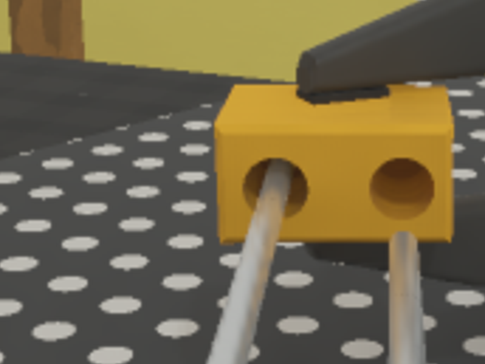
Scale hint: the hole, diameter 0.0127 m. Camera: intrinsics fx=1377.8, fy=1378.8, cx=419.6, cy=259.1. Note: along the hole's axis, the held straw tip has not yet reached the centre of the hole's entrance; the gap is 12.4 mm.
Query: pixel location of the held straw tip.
(403, 244)
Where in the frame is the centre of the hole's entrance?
(402, 189)
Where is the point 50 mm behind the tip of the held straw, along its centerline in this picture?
(406, 319)
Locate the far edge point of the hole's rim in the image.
(403, 220)
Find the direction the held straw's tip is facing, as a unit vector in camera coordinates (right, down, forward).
[-0.02, -0.24, 0.97]
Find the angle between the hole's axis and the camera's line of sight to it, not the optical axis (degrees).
16°
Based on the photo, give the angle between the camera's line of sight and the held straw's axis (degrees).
13°
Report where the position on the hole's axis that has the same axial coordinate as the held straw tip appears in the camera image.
(402, 207)
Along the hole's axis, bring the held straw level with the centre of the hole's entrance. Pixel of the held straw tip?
(402, 224)
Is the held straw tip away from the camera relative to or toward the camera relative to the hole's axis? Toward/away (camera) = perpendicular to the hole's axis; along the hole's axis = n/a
away
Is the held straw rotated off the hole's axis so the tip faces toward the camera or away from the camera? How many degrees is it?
away, 5°
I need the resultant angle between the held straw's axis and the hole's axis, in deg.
5°
